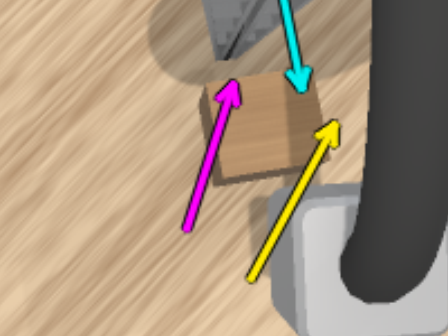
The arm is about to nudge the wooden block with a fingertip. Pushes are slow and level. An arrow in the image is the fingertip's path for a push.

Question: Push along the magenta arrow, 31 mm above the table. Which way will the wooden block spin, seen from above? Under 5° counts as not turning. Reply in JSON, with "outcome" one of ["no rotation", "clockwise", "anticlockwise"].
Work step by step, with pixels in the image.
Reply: The push goes from (186, 228) to (233, 84).
In the image, it goes mostly up.
The center of mass is at (259, 130). Projected to the push's height, it's at (265, 124).
The push's line passes left of the center of mass.
Pushing up, left of the center of mass, turns it clockwise.
Answer: {"outcome": "clockwise"}
